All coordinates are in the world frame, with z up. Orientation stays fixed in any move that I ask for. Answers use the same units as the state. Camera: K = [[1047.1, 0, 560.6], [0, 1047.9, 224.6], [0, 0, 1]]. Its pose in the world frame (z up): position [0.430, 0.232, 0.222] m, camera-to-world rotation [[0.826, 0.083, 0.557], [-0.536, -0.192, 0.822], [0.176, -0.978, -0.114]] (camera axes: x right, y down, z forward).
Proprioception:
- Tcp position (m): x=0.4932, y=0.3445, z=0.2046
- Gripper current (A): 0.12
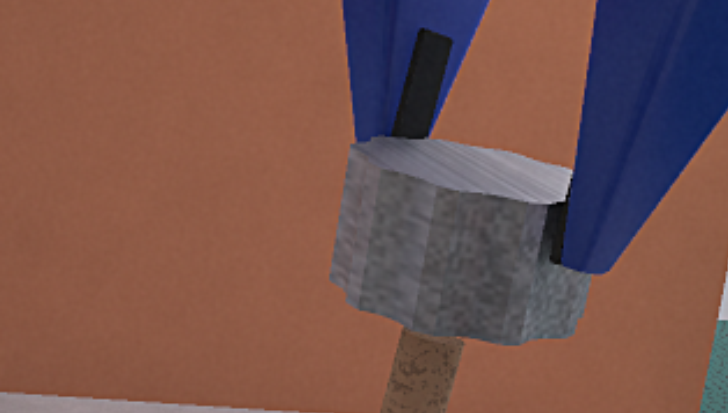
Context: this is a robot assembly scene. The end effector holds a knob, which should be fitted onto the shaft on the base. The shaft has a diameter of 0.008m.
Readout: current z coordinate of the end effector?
0.2046

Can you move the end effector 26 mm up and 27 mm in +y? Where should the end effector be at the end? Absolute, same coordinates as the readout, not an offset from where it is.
x=0.4932, y=0.3715, z=0.2306
